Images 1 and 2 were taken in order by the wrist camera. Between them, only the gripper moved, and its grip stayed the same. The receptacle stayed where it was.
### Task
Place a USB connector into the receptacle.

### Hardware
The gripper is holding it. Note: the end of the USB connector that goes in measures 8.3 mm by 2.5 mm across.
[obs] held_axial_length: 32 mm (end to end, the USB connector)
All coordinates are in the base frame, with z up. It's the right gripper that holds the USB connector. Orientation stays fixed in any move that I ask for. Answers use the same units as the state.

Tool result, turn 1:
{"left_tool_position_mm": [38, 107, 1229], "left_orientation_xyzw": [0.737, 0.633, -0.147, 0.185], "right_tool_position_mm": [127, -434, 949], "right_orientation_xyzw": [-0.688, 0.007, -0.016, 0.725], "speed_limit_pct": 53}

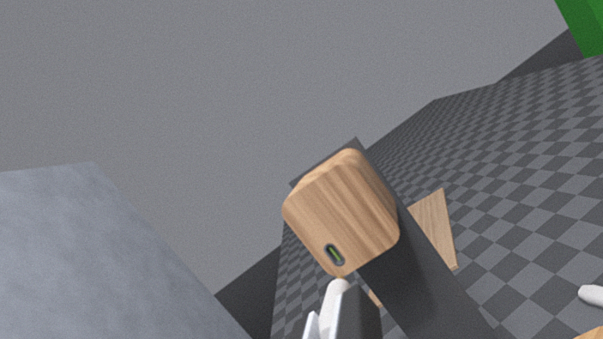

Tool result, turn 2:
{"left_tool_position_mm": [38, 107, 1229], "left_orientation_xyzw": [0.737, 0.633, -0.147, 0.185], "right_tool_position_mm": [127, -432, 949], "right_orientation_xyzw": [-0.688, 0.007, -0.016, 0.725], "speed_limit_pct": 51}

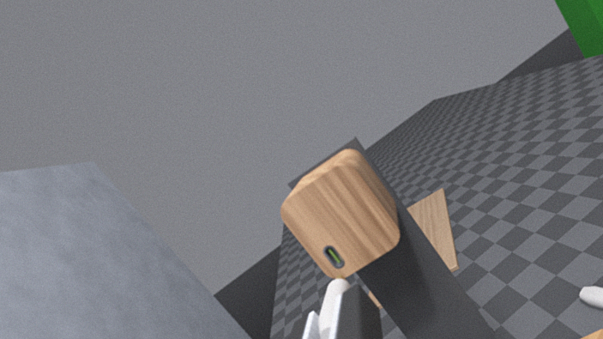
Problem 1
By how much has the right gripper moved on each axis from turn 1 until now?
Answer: [0, 2, 0]
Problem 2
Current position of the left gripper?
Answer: [38, 107, 1229]
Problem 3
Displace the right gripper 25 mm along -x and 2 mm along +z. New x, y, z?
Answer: [102, -432, 951]
